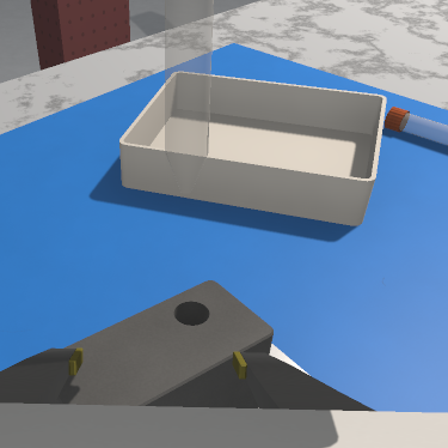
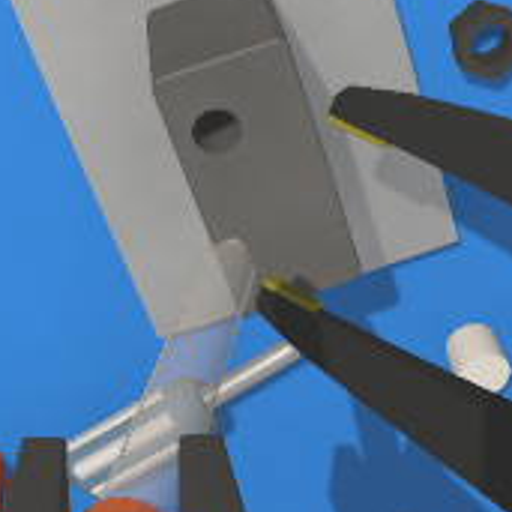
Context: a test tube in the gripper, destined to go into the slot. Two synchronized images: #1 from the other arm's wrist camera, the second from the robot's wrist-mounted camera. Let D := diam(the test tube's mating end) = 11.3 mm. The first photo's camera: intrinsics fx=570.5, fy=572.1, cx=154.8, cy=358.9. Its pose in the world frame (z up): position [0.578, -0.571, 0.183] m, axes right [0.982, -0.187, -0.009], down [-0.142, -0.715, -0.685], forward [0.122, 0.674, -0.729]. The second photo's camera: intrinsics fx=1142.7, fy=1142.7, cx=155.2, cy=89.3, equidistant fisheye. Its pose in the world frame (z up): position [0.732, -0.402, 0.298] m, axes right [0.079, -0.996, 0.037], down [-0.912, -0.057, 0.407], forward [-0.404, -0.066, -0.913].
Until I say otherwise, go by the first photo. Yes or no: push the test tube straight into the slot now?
No. Swing the test tube's back end 15.5° to the near side, pivoting on its leading end. Move the test tube 3.2 mm right and 1.1 mm to the far side. Then push it straight in.
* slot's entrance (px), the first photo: [191, 313]
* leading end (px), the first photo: [186, 192]
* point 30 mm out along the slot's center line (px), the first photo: [195, 237]
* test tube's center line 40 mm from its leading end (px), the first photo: [188, 21]
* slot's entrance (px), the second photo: [216, 131]
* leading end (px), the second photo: [235, 244]
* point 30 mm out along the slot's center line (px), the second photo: [228, 193]
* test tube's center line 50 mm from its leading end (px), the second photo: [186, 380]
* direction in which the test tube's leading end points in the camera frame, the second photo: [0.22, -0.33, 0.92]
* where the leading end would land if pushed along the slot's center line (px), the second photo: [216, 144]
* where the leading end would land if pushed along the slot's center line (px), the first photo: [181, 315]

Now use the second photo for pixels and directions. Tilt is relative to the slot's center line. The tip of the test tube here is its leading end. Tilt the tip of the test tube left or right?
Left

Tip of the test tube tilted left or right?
Right
